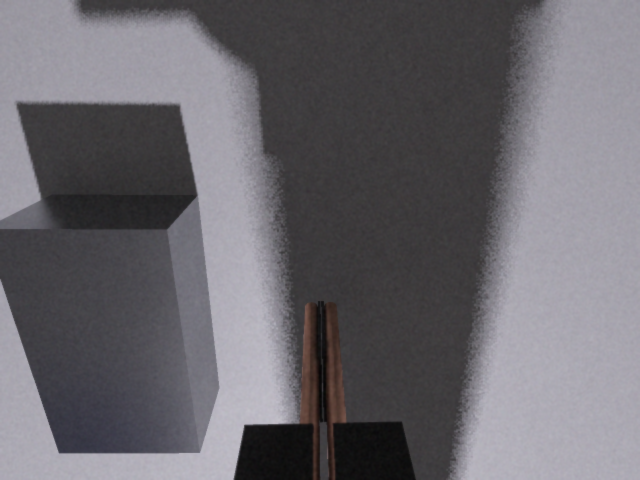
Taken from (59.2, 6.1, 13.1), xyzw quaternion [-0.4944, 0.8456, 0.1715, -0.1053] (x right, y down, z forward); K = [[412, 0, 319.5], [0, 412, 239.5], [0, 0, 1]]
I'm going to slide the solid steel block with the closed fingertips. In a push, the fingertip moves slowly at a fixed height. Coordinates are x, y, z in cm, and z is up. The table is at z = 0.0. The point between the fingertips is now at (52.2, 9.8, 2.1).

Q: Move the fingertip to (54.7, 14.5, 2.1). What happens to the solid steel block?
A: It slides along with almost no turn.

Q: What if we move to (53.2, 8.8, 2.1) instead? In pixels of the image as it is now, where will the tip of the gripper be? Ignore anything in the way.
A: (334, 293)

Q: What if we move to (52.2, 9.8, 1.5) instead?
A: (321, 321)

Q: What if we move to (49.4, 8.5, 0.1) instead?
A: (387, 339)

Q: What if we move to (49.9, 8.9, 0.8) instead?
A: (375, 346)
